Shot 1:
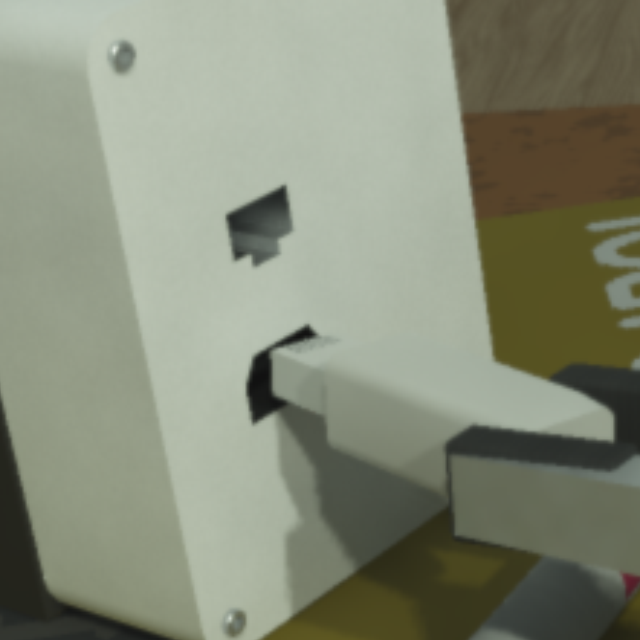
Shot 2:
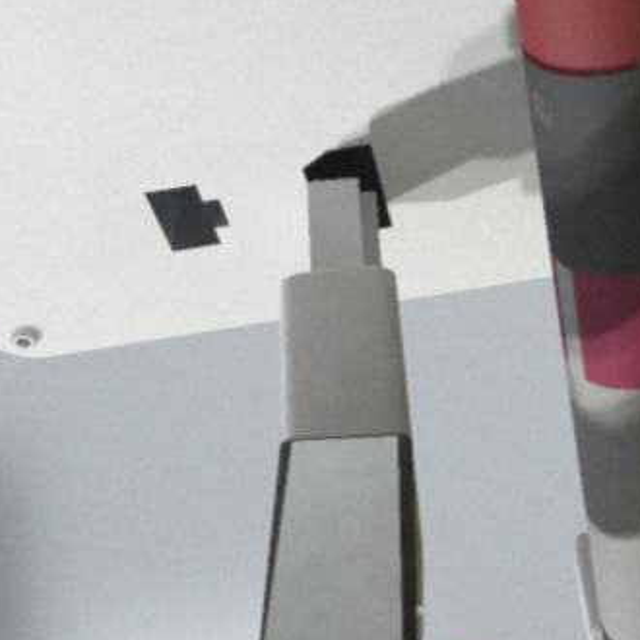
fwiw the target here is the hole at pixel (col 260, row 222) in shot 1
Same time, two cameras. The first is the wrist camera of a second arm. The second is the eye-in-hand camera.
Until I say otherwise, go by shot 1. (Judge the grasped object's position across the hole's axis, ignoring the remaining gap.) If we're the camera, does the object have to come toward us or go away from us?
toward us

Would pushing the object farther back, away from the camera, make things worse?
Yes

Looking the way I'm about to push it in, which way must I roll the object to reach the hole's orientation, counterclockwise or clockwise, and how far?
Counterclockwise, 8°.

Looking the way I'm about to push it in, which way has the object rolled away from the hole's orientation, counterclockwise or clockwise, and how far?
Clockwise, 8°.

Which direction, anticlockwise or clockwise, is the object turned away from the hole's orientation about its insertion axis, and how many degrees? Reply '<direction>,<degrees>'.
clockwise,8

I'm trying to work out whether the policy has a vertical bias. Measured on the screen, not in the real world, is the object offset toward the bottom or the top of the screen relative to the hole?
Bottom

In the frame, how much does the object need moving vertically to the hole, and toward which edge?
17.9 mm, toward the top edge

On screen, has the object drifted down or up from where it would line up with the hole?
Down

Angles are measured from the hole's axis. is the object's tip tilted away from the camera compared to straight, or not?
yes

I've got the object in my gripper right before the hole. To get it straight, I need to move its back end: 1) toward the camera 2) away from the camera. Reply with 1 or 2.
2

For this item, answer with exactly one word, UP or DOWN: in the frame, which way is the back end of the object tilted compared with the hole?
DOWN

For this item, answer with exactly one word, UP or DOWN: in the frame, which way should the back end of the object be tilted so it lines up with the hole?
UP
